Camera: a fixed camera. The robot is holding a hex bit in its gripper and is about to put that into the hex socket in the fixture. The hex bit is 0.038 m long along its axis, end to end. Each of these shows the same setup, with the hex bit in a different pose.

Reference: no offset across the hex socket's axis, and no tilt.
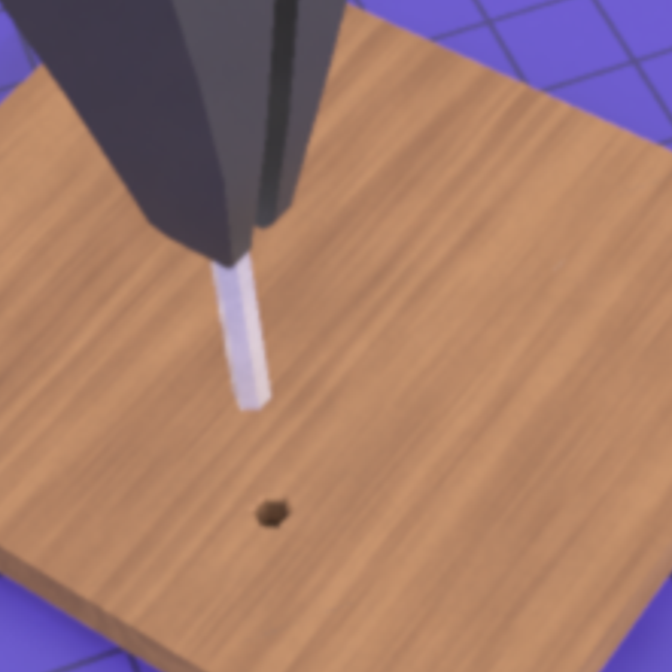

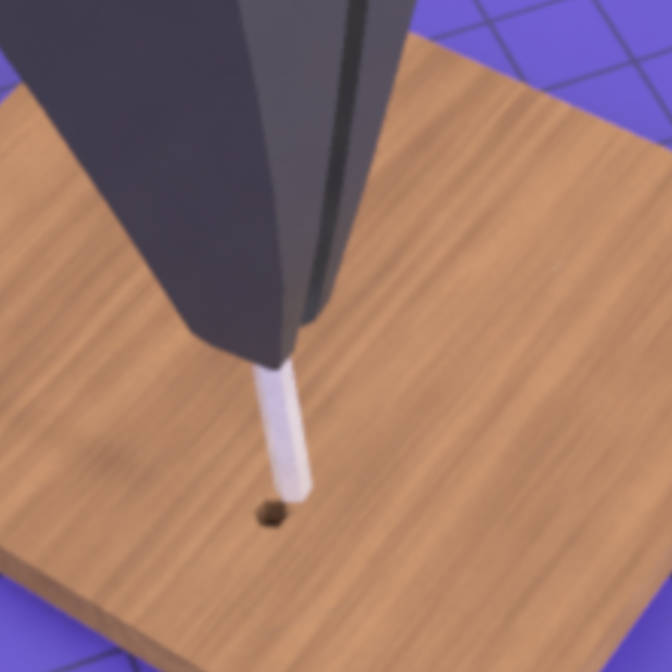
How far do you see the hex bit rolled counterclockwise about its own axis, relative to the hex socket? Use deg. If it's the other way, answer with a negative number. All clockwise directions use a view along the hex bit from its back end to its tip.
+6.4
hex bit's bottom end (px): (294, 489)
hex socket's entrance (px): (271, 511)
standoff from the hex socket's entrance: 9.2 mm
